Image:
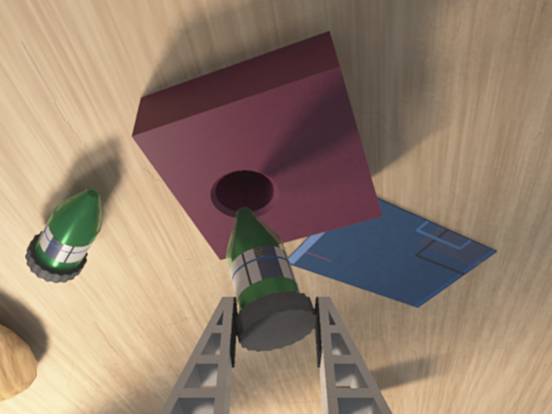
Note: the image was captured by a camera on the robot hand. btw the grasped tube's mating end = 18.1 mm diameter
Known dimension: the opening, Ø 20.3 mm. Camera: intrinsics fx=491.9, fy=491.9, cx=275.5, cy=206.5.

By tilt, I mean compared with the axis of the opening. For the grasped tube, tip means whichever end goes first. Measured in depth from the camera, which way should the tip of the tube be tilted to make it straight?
Away from the camera
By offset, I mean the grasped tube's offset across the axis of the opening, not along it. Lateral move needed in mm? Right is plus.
1 mm
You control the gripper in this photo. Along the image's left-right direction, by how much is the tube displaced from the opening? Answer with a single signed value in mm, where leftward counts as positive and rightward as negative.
+1 mm
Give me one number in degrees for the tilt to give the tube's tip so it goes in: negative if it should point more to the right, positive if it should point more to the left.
-11.8°
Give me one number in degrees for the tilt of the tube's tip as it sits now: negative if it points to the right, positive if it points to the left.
+11.8°
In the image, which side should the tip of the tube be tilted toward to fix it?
Right
